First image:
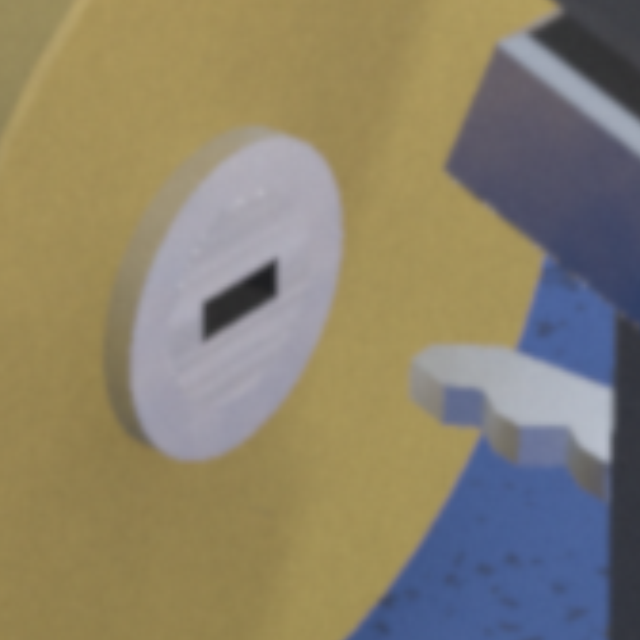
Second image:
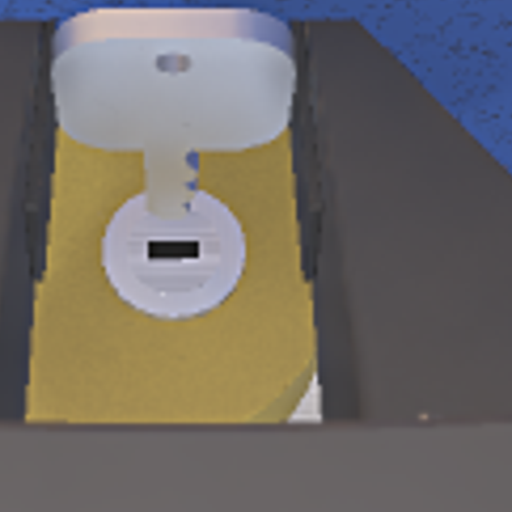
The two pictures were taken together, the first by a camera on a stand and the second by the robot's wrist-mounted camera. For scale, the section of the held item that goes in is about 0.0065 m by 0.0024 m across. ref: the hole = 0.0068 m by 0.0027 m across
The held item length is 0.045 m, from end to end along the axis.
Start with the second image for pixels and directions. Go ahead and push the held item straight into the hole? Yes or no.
Yes. It's lined up and straight, so guide it straight in.
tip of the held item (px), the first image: [420, 371]
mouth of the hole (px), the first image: [240, 299]
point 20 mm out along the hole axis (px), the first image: [532, 416]
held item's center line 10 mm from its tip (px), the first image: [572, 433]
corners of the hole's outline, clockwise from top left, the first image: [202, 301], [278, 255], [277, 297], [201, 343]
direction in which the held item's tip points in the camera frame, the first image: [-0.82, -0.24, 0.51]
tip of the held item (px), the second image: [173, 211]
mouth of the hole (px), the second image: [173, 250]
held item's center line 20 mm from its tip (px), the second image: [173, 140]
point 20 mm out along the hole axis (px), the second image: [172, 187]
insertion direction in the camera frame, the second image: [0.01, 0.57, 0.82]
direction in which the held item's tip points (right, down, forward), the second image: [0.00, 0.57, 0.82]
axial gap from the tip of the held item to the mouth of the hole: 13 mm
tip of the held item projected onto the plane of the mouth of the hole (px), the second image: [174, 250]
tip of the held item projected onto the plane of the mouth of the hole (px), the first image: [240, 299]
